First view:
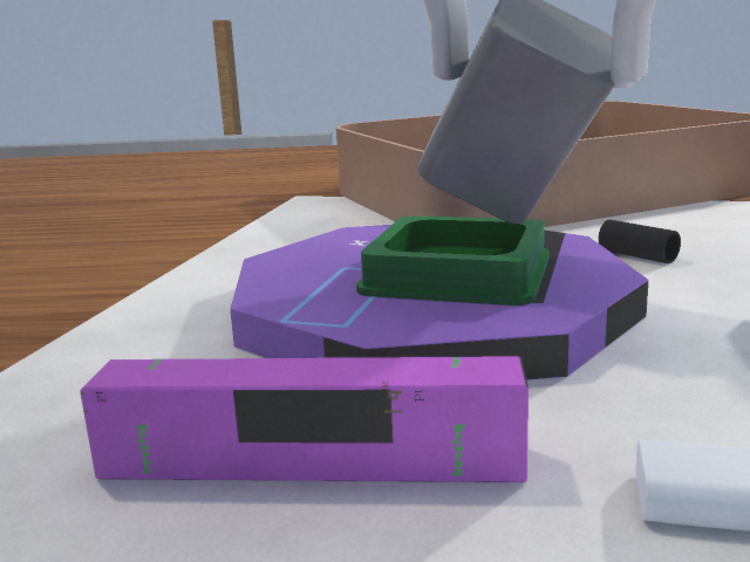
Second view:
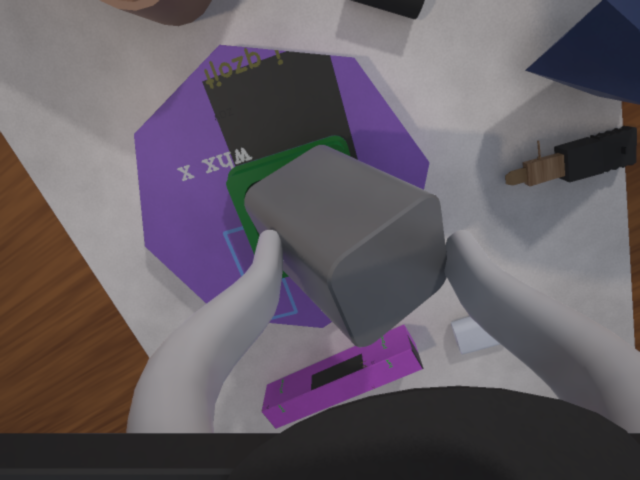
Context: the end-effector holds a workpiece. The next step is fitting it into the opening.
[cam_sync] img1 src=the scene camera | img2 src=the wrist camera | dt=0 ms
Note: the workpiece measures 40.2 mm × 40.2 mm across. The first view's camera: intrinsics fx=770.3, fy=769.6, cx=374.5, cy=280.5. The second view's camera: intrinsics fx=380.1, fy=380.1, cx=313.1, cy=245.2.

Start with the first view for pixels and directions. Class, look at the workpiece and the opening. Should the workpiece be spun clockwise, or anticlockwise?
clockwise
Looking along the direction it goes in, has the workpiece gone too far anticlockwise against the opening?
Yes
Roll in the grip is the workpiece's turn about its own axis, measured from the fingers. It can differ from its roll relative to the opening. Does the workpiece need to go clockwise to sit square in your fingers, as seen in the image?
Yes
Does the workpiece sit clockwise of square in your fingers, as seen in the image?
No
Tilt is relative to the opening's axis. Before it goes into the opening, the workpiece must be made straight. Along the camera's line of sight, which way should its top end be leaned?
Away from the camera
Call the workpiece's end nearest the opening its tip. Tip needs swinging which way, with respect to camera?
Toward the camera.
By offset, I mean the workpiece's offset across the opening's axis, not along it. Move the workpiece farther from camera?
No
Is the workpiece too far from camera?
Yes
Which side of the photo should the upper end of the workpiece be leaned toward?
The left.
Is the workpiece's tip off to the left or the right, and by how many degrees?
The left, 26°
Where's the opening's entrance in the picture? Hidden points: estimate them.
(457, 235)
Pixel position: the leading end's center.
(477, 173)
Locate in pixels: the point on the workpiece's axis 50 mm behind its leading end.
(550, 47)
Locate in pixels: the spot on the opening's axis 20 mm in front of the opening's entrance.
(456, 178)
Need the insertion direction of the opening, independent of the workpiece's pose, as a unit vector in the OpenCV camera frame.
[0.04, 0.95, 0.31]
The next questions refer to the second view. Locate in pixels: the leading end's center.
(301, 207)
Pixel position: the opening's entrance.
(300, 217)
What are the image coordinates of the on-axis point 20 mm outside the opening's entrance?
(297, 234)
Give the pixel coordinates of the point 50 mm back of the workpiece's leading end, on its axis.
(385, 268)
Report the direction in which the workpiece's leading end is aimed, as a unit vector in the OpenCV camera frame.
[-0.52, -0.44, 0.73]
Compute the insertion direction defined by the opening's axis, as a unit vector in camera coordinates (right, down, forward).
[0.04, -0.40, 0.92]
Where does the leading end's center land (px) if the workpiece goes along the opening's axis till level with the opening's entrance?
(304, 194)
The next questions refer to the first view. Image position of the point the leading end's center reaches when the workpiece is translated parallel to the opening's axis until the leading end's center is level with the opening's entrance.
(477, 229)
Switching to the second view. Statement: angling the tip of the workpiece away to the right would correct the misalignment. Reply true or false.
true
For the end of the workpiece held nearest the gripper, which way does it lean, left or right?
right
